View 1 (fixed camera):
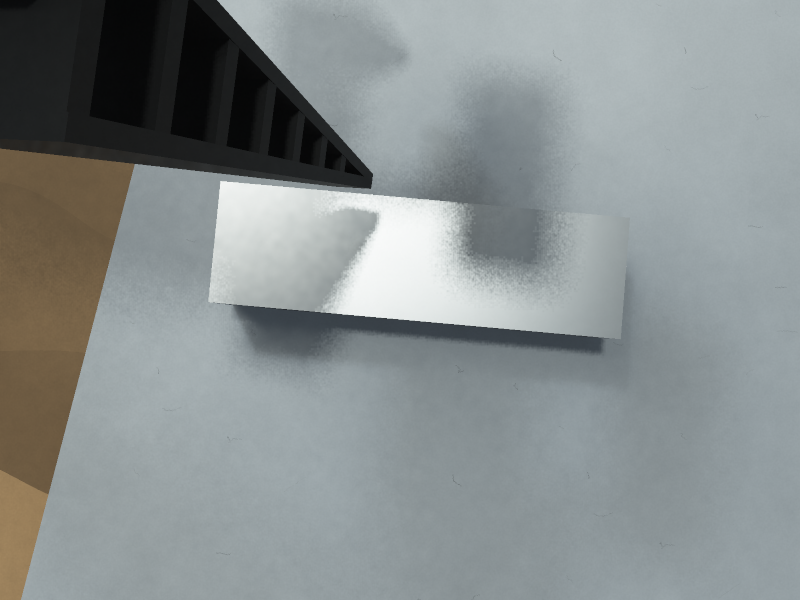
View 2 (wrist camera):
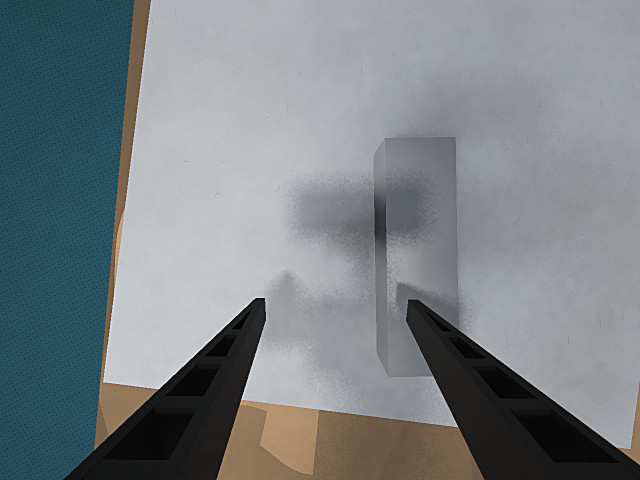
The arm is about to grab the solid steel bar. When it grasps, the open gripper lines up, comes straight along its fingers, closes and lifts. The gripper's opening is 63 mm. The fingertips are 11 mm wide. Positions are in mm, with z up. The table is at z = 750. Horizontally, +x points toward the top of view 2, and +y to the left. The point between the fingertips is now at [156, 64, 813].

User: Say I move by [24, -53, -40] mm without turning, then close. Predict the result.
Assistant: It's held firmly, and lifts cleanly.

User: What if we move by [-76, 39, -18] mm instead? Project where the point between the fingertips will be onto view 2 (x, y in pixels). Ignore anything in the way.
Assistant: [257, 448]

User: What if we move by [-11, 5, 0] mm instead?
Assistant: [325, 335]
